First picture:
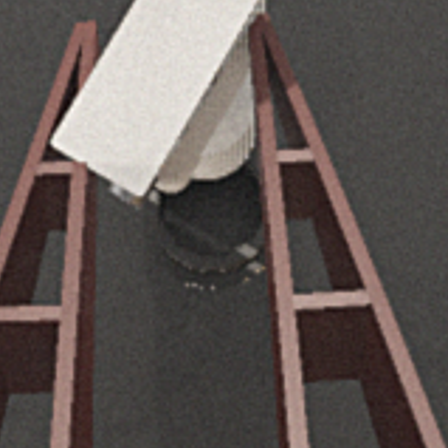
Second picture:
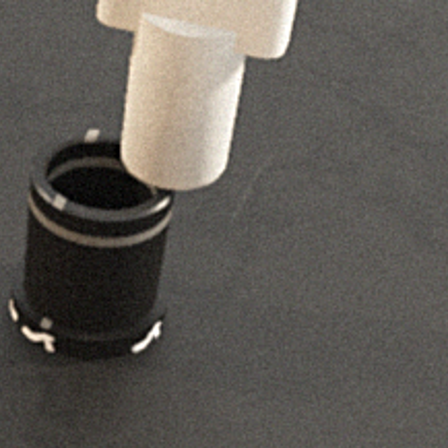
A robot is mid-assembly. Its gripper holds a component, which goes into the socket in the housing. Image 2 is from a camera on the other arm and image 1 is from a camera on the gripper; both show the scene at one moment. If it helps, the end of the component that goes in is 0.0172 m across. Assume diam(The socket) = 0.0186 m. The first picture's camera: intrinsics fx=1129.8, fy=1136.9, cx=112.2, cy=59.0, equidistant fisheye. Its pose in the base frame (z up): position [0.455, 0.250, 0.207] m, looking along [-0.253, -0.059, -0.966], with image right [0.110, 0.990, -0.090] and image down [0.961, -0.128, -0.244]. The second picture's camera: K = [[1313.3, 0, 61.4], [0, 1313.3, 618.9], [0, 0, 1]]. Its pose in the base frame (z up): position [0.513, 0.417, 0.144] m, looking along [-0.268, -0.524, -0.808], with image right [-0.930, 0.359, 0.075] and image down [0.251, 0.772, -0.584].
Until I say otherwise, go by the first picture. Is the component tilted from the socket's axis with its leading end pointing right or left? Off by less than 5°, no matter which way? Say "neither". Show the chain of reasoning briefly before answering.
Leading end at [206, 130]
50 mm back along its center line: [188, 60]
If it were straight, that would be at [203, 59]
The difference has a component of 14.9 px left
At about 7.71 px/mm, that's 14.9 / 7.71 = 1.9 mm
Its upper end leans asin(1.9 / 50) = 2° that way, so its leading end points right
Answer: neither
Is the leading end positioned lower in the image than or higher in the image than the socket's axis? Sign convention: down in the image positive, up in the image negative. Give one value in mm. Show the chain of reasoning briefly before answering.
Leading end at [206, 130], socket at [212, 199]
Gap along the axis ≈ 0.5 mm
Pushed straight in, it lands at [206, 130]
Its miss has a component of 69.2 px up in the image
Scale that way ≈ 5.77 px/mm
Offset = 69.2 / 5.77 = 12.0 mm
Answer: -12.0
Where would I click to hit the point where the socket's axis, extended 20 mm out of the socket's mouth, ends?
[211, 183]
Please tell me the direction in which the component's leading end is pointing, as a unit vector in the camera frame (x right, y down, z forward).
[0.13, 0.24, 0.96]
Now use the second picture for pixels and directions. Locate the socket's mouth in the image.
[103, 172]
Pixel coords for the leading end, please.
[172, 160]
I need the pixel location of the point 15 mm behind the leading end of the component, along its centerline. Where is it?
[185, 74]
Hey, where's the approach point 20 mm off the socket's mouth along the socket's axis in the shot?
[117, 57]
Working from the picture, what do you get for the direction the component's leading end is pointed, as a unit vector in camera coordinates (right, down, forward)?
[-0.06, 0.61, 0.79]
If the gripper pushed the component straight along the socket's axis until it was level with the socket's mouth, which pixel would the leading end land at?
[172, 162]
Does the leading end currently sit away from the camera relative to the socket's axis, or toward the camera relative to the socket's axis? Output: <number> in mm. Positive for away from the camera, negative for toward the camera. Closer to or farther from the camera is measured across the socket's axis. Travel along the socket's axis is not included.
5.2
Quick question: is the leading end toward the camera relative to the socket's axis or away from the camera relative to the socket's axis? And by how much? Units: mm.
Away, 5.2 mm
